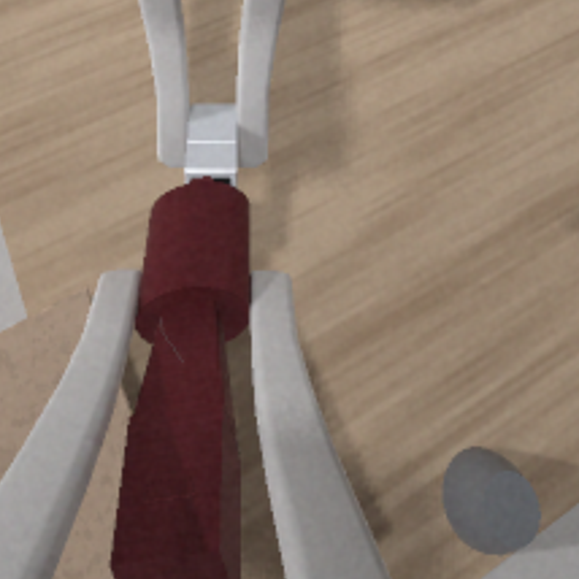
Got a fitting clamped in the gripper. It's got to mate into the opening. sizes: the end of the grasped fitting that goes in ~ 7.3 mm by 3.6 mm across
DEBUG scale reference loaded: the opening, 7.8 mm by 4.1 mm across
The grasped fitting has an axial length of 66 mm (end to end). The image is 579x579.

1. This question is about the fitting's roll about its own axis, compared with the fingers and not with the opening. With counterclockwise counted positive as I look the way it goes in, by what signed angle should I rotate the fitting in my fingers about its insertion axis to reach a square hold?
-12.5°

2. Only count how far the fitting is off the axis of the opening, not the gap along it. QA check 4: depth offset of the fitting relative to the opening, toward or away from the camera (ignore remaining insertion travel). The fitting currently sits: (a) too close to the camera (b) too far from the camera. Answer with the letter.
a

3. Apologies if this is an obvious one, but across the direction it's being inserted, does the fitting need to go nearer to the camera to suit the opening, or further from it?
further

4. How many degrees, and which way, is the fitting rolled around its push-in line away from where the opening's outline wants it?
12.5° counterclockwise.

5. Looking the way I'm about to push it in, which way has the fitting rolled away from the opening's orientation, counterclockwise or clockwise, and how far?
Counterclockwise, 12.5°.

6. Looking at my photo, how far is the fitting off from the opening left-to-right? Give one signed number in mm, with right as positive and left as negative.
-1.8 mm

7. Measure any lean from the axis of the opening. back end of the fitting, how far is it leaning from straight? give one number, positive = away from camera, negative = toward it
+4.3°
